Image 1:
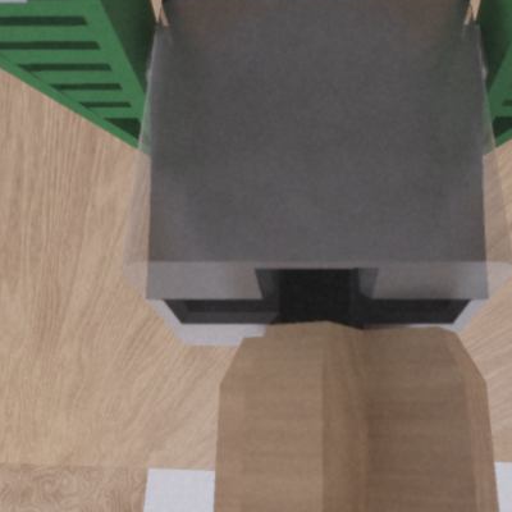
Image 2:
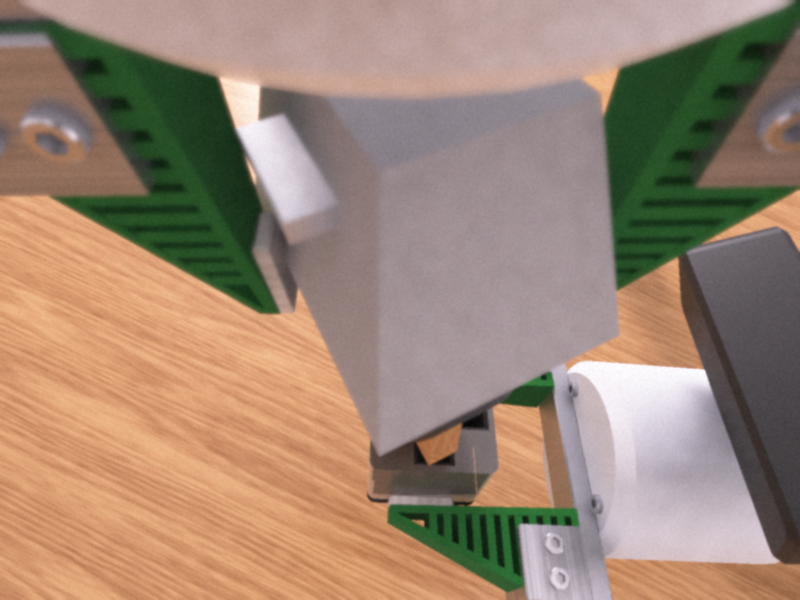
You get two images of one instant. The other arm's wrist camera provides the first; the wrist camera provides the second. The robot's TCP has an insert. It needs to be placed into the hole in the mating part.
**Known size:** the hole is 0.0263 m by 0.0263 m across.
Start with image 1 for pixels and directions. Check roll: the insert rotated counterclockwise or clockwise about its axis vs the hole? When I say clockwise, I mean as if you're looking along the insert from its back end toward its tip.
counterclockwise
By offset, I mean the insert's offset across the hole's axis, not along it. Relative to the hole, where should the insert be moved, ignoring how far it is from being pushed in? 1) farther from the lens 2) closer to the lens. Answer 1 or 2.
2
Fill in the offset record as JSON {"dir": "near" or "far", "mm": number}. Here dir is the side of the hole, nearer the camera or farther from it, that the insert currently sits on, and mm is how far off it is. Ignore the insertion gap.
{"dir": "far", "mm": 4}
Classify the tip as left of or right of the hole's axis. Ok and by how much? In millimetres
3 mm right
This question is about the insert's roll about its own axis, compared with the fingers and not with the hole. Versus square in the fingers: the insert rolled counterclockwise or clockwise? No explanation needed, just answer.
counterclockwise
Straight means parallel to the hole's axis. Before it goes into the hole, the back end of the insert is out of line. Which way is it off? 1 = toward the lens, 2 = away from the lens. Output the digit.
2
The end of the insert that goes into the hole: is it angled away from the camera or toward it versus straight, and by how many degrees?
Toward the camera, 6°
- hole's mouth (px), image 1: (316, 312)
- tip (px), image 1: (346, 335)
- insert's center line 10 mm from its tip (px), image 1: (349, 443)
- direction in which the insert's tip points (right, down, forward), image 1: [0.00, -0.91, 0.41]
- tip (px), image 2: (417, 418)
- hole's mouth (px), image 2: (433, 409)
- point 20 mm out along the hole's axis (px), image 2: (444, 373)
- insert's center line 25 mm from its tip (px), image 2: (416, 371)
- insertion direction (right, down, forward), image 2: [-0.07, 0.58, 0.81]
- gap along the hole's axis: 1 mm
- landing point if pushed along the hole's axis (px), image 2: (416, 420)
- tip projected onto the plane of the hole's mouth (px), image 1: (346, 322)
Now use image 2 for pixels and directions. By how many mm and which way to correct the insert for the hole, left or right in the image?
3 mm right
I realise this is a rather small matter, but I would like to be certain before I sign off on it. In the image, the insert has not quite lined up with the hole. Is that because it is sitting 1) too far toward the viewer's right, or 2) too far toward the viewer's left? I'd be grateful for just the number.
2
